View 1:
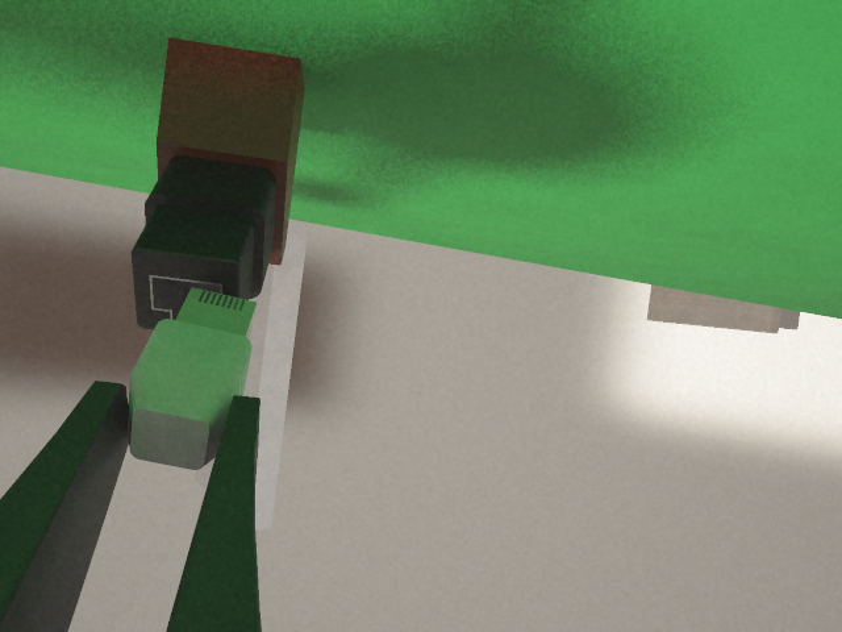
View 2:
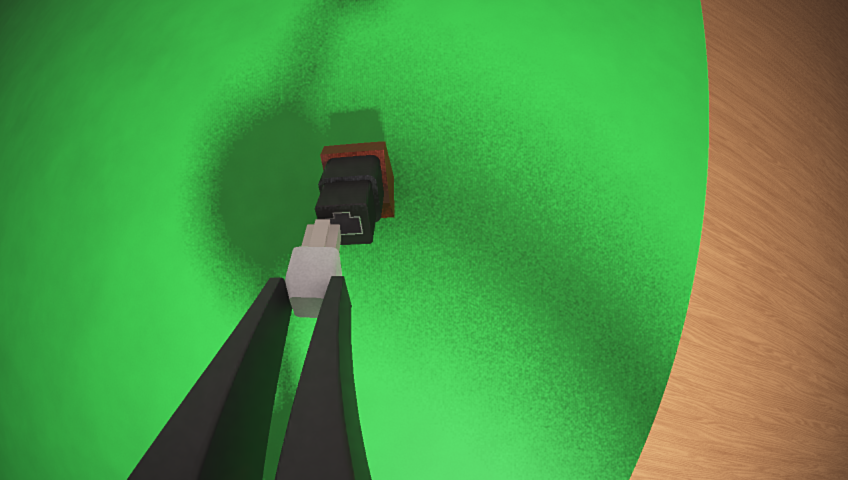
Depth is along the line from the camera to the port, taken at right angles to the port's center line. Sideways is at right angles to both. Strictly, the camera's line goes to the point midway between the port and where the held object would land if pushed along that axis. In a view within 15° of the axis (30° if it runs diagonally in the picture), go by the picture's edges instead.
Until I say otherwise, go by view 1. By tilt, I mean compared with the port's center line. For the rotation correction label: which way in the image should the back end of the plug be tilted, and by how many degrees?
Right, 2°

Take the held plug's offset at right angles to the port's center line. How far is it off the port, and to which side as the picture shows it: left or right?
7 mm to the right

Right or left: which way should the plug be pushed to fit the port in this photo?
It should be pushed to the left.

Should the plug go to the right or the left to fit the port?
It should go to the left.

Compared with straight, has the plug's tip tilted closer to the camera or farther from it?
Farther from the camera.

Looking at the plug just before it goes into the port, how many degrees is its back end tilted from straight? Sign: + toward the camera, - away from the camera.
+3°

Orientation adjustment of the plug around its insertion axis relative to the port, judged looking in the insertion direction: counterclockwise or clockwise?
counterclockwise
